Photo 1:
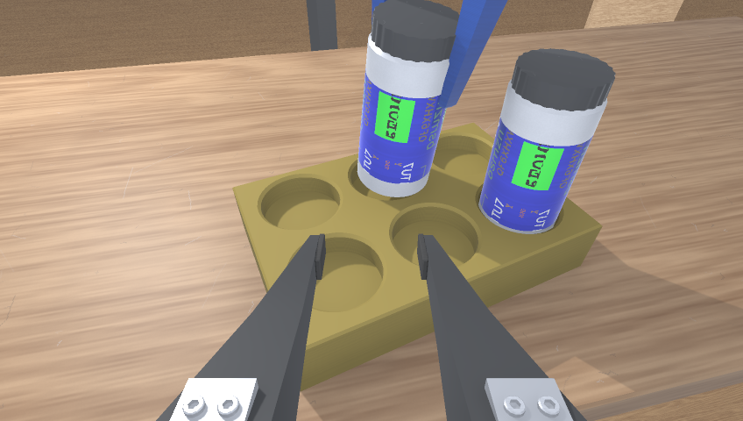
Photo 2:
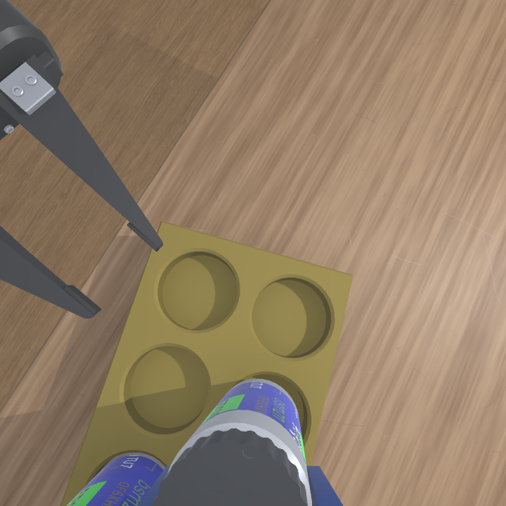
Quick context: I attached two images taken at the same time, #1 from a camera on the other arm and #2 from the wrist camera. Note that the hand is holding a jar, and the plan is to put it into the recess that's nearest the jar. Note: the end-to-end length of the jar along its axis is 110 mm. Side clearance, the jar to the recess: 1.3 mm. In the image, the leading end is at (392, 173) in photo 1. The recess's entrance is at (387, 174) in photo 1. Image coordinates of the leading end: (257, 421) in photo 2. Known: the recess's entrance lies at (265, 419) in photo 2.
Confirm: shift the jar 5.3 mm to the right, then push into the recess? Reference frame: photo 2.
No. Swing the jar's tail end 7.0° to the right, pivoting on its leading end. Then make that move, and push it straight in.
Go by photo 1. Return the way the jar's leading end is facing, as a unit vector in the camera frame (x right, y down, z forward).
[-0.09, 0.66, 0.74]
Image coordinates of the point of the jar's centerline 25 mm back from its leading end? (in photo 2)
(254, 434)
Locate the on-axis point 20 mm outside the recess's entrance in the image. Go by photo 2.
(268, 428)
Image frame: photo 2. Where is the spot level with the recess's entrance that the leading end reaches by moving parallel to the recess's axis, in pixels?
(257, 419)
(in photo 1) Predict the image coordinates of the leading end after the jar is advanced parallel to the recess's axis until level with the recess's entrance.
(392, 177)
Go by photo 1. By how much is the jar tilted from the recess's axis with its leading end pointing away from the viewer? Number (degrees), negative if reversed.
4.8
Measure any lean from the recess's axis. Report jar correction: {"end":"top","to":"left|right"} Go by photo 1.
{"end":"top","to":"left"}
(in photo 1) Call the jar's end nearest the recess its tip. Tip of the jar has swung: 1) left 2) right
1
